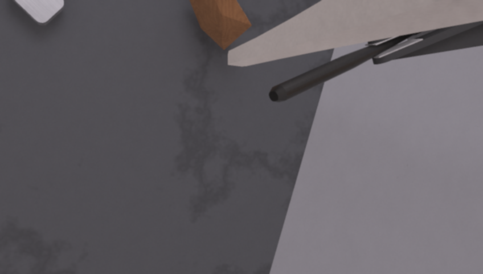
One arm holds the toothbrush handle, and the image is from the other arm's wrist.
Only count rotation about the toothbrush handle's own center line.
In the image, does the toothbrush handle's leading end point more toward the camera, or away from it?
toward
